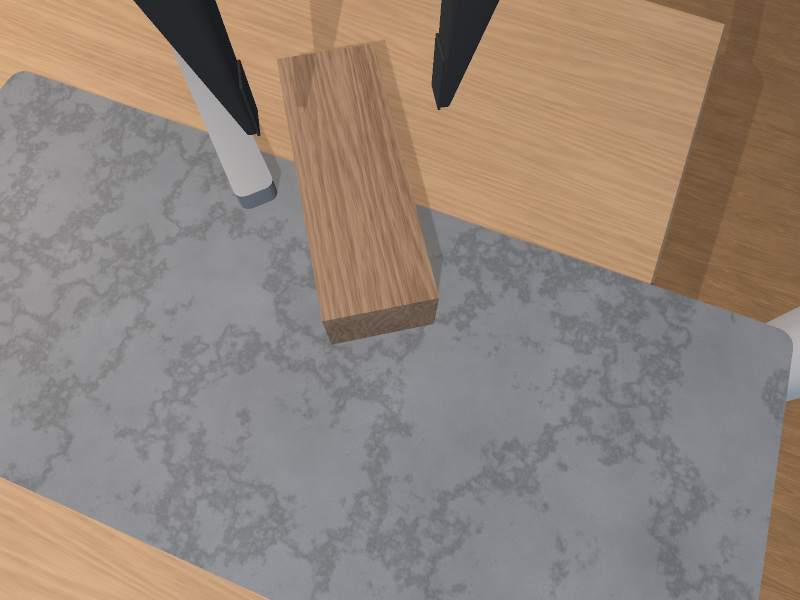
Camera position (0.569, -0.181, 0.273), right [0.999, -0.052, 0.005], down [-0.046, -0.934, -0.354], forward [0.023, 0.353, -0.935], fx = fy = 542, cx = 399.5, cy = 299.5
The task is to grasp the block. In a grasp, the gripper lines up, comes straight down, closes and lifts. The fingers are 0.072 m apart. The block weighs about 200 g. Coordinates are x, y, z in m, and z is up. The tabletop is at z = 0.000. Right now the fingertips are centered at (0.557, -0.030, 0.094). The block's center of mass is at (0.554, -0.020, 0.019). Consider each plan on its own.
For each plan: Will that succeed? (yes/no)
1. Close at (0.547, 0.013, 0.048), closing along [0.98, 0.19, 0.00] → no
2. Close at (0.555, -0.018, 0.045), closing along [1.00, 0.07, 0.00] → no
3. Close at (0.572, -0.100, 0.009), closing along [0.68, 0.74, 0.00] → no
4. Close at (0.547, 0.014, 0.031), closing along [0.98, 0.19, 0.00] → yes
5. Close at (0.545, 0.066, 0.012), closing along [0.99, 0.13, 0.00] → no
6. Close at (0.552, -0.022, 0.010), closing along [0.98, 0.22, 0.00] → yes
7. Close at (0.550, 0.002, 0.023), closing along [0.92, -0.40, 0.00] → no
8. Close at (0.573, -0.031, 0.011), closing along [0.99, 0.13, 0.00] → no
